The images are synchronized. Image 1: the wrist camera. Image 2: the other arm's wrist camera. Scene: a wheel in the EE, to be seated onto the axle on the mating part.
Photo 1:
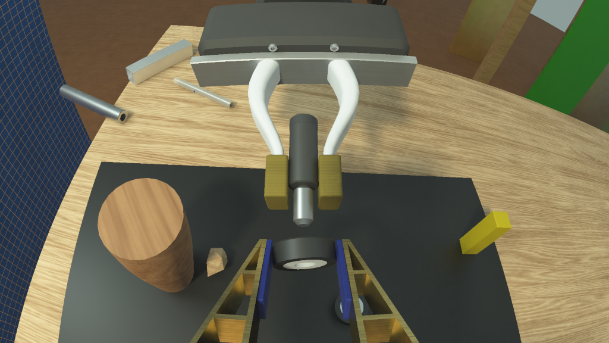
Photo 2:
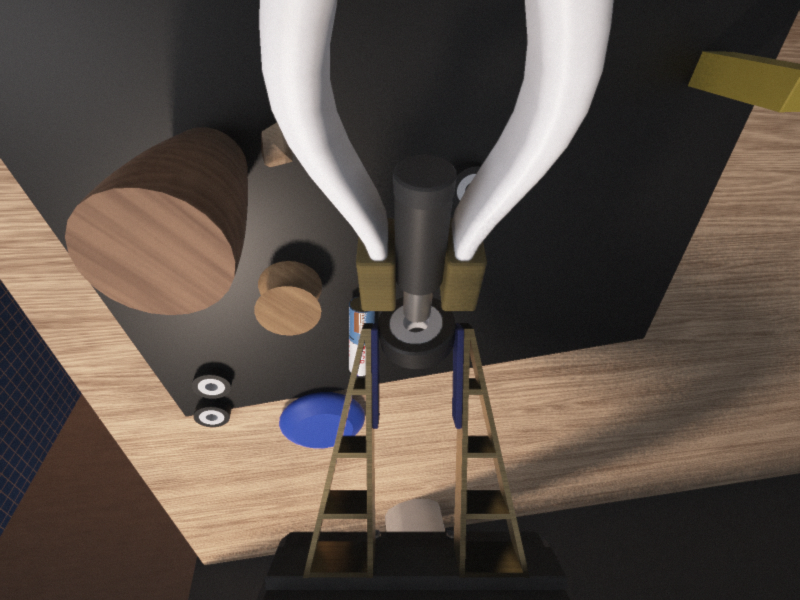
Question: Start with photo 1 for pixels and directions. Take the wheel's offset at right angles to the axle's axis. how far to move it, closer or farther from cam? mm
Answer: closer, 3.1 mm
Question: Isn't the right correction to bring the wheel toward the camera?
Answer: Yes
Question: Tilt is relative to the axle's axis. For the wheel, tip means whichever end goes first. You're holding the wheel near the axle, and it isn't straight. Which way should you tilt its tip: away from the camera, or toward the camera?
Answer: toward
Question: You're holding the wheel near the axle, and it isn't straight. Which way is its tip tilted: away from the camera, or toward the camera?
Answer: away
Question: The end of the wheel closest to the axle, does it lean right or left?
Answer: It leans left.
